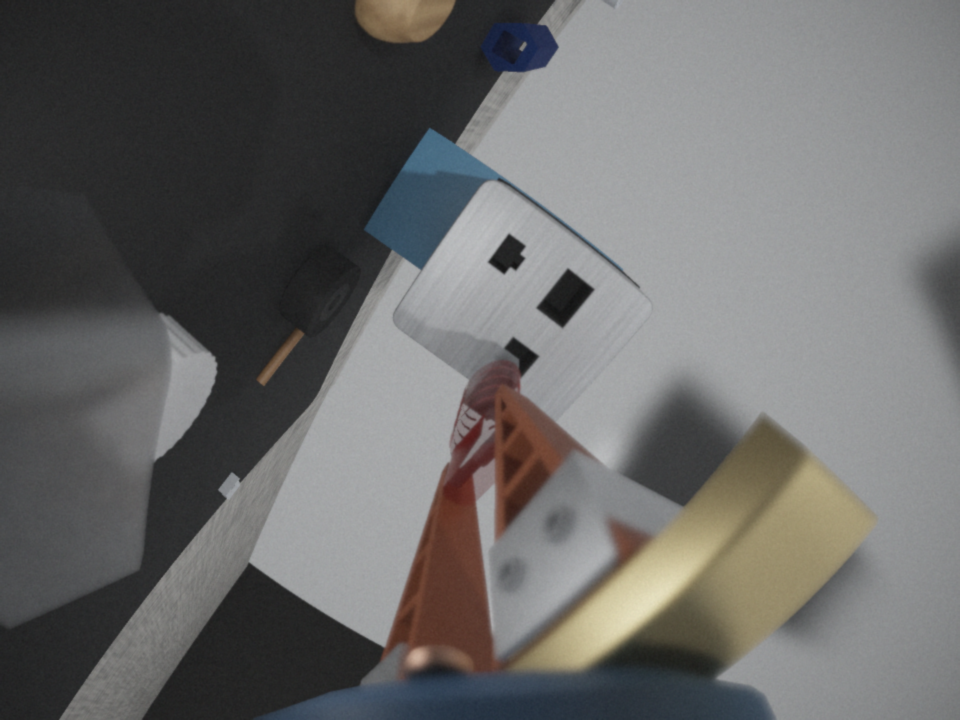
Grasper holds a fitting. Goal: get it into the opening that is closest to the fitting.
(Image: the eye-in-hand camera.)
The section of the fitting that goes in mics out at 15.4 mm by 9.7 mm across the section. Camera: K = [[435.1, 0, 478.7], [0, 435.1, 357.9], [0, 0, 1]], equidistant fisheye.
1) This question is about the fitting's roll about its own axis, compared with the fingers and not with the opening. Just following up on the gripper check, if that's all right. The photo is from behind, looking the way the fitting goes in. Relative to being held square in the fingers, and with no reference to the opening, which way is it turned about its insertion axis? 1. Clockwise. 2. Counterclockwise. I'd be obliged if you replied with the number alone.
1

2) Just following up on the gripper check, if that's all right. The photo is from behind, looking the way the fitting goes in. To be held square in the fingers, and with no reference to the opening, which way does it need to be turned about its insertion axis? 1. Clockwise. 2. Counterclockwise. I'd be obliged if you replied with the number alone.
2

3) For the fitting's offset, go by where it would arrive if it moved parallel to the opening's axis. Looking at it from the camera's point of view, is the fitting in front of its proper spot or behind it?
behind

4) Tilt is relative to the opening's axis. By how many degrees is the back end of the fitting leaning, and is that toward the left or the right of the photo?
3.3°, toward the right.

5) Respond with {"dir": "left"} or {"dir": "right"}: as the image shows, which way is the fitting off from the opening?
{"dir": "left"}
